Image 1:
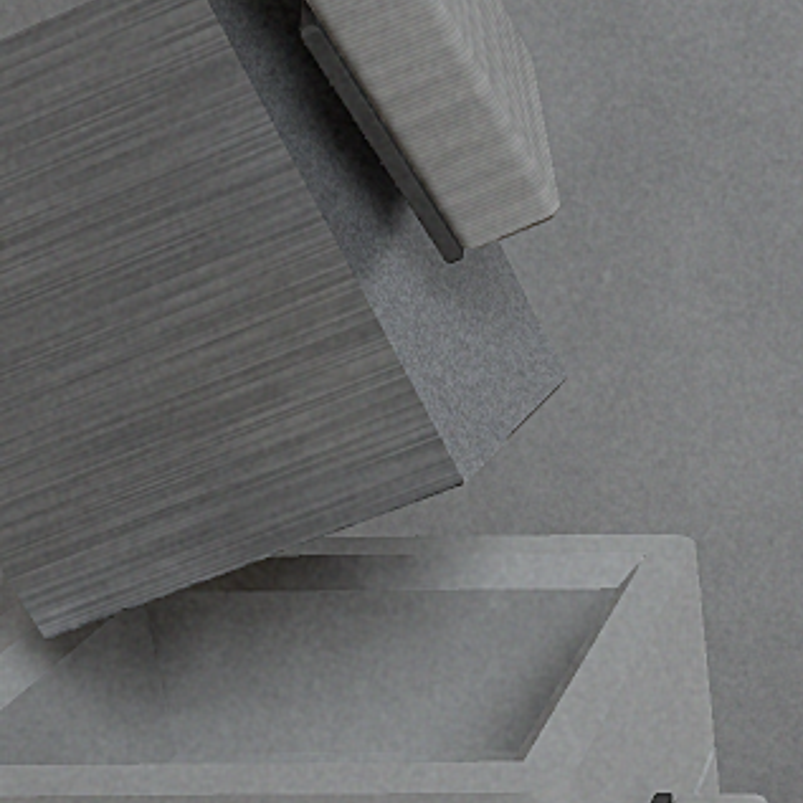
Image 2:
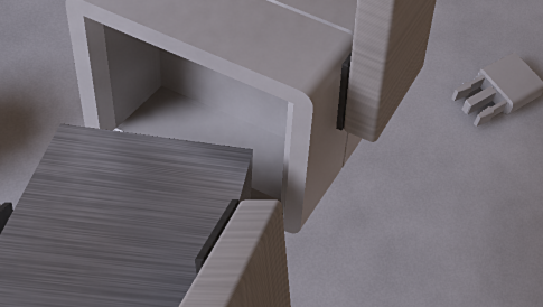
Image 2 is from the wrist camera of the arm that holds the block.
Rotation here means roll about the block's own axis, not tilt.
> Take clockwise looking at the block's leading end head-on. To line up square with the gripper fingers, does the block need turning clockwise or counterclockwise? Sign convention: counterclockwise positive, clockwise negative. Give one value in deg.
-13
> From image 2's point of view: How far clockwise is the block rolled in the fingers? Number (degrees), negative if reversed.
13
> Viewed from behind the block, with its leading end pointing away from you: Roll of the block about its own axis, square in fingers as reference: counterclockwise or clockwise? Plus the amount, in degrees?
clockwise, 13 deg
